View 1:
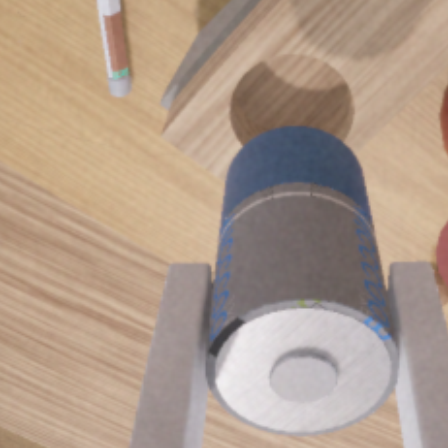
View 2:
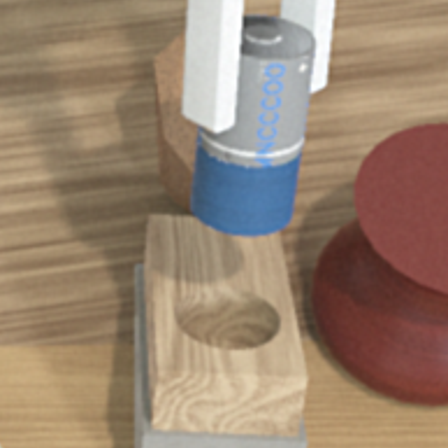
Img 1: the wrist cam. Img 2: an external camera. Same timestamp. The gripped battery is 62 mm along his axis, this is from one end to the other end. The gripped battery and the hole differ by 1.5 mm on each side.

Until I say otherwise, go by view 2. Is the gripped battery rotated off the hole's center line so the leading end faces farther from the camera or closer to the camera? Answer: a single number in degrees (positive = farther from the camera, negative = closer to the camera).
0
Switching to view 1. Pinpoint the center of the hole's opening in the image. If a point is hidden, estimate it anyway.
(292, 112)
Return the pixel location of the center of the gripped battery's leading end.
(295, 188)
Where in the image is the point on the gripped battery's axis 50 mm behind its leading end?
(301, 331)
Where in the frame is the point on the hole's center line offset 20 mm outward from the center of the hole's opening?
(293, 144)
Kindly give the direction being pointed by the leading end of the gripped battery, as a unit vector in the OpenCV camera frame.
[-0.11, -0.58, 0.81]
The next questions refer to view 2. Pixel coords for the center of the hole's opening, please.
(227, 317)
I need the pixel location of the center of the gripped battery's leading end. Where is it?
(241, 209)
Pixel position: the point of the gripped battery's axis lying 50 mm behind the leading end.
(258, 69)
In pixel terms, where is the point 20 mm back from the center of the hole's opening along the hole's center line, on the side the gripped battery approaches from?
(233, 267)
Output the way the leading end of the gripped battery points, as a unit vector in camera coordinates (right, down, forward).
[-0.05, 0.87, 0.50]
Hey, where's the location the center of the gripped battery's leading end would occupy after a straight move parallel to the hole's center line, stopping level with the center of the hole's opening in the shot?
(227, 317)
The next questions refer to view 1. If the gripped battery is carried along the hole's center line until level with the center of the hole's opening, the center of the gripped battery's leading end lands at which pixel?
(292, 112)
